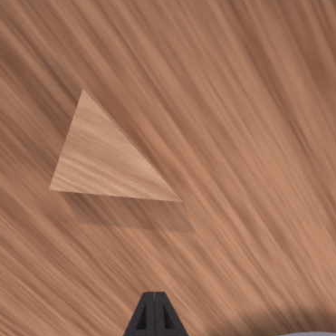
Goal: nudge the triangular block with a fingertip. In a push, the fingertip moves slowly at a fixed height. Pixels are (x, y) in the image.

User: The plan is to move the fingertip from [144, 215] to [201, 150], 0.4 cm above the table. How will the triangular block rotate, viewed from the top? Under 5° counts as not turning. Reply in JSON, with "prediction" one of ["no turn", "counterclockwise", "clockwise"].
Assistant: {"prediction": "counterclockwise"}
